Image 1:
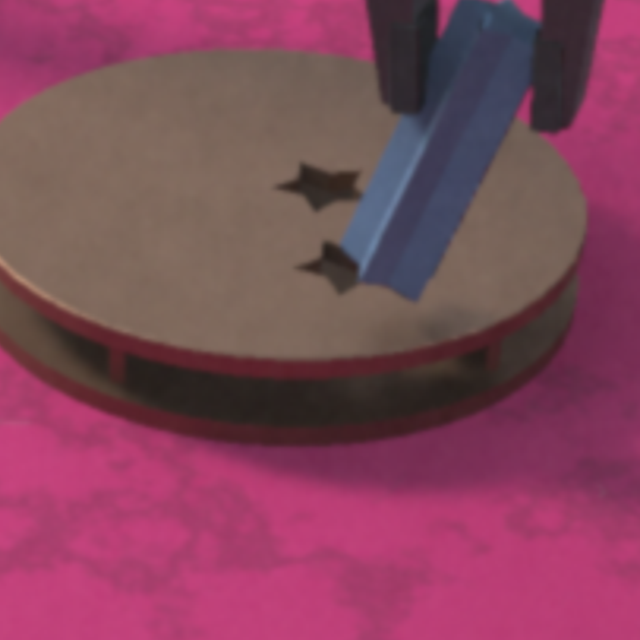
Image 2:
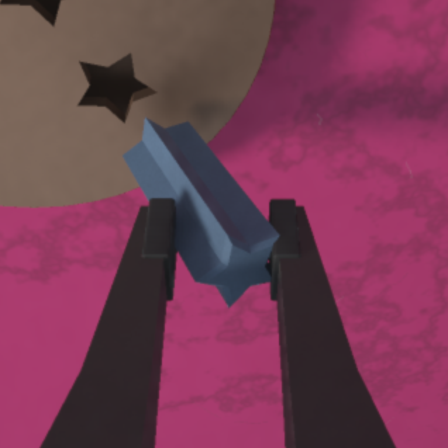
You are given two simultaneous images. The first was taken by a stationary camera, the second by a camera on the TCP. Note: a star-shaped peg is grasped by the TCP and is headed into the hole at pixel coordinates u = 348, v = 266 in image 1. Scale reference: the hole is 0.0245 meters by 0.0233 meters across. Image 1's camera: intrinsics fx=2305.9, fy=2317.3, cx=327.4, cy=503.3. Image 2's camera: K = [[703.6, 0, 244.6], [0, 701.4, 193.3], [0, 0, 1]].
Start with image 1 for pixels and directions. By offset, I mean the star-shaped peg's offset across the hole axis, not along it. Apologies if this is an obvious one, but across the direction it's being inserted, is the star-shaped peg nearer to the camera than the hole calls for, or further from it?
nearer
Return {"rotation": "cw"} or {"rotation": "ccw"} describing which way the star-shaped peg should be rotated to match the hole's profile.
{"rotation": "ccw"}
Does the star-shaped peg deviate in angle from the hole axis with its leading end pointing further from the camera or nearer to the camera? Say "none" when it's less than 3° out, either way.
none
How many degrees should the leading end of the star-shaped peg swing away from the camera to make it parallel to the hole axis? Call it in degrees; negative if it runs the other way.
1
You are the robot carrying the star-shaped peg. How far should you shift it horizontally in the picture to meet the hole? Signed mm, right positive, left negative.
-8.0 mm
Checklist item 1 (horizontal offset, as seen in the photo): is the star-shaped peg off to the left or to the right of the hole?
Right
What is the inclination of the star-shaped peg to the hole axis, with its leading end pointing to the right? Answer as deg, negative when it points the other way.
-19
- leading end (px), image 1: (384, 274)
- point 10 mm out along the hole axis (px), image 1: (351, 227)
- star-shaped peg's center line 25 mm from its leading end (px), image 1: (432, 178)
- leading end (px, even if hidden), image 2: (158, 145)
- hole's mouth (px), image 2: (114, 87)
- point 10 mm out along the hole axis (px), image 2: (112, 106)
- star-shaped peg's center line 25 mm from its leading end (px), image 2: (186, 187)
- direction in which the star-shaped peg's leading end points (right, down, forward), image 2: [-0.40, -0.50, 0.77]
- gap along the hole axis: 0.0092 m
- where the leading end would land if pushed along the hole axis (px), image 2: (158, 128)
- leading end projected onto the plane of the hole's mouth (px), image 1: (381, 310)
